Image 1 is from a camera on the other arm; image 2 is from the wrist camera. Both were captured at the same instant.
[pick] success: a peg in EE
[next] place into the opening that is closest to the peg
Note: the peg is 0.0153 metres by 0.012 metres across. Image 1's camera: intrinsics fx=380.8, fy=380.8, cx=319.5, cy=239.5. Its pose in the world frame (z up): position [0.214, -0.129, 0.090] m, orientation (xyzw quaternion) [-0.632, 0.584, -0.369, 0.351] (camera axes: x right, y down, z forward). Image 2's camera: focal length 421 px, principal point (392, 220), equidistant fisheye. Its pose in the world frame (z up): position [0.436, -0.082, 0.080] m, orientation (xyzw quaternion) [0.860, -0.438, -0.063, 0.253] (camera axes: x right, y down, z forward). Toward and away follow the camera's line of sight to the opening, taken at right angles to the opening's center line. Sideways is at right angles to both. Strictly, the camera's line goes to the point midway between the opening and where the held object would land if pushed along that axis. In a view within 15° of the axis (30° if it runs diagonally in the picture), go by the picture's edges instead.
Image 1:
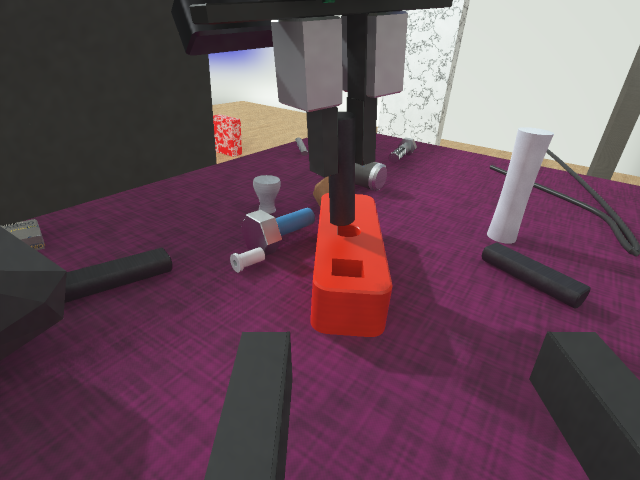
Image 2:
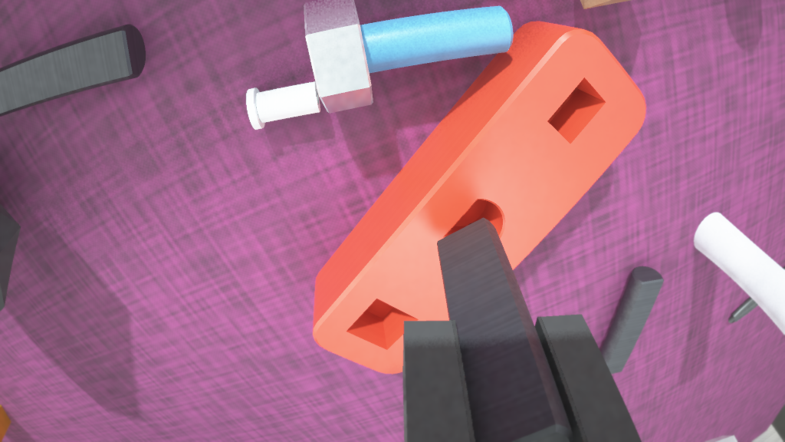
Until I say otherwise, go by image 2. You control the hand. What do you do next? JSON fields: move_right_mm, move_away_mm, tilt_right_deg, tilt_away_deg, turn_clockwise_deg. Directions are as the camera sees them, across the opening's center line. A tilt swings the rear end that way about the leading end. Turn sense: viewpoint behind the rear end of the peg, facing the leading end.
{"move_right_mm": 3.1, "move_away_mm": 2.5, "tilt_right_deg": 5, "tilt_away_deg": 4, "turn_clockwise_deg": -21}
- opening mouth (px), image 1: (346, 229)
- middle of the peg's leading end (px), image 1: (341, 220)
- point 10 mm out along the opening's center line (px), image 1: (348, 214)
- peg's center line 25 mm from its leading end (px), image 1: (340, 179)
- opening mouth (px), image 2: (474, 228)
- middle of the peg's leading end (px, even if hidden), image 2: (467, 241)
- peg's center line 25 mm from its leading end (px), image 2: (486, 307)
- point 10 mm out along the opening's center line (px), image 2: (485, 248)
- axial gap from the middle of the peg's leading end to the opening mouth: 7.0 mm
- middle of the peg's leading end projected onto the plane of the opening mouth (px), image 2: (460, 226)
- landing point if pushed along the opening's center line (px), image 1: (340, 231)
